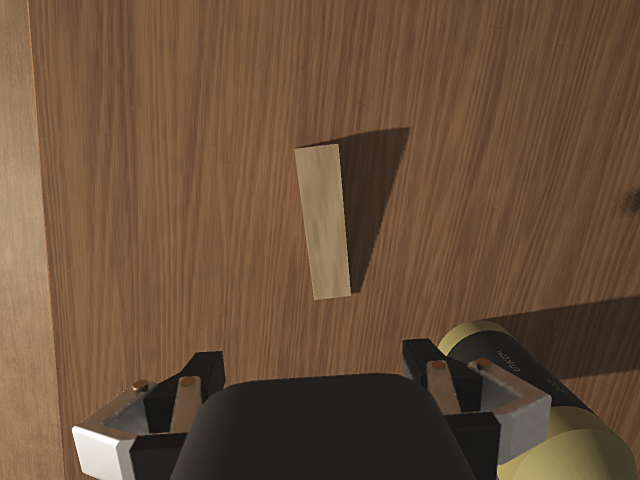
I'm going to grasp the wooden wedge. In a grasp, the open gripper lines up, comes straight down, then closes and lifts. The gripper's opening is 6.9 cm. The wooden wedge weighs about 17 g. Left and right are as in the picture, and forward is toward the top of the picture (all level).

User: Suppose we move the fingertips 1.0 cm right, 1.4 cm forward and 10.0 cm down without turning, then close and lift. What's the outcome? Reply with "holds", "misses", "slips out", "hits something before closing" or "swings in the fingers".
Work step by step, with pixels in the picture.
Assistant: Open fingertips: (270, 254) and (379, 248)
Their height above the table: 0.5 cm
Way in: clear.
The fingers overlap it by 0.5 cm from their tips.
Width at the pads: 2.4 cm
Once gripped, the pads press on it head-on.
Weight: about 17 g
Center of mass: (322, 207), 2.8 cm horizontally from the middle of where it's gripped
The pads can hold that.
Answer: holds

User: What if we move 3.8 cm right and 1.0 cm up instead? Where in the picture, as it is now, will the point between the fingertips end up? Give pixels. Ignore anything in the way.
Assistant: (418, 373)

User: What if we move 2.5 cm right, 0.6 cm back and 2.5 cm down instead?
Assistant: (366, 339)

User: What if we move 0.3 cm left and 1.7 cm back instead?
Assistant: (306, 397)

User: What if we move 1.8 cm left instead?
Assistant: (268, 361)

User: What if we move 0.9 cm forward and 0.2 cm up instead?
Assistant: (313, 341)

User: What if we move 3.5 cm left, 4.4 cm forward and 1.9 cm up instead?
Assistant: (201, 271)

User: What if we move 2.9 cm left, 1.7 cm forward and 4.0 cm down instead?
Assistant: (249, 282)

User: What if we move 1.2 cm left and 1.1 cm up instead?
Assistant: (281, 377)
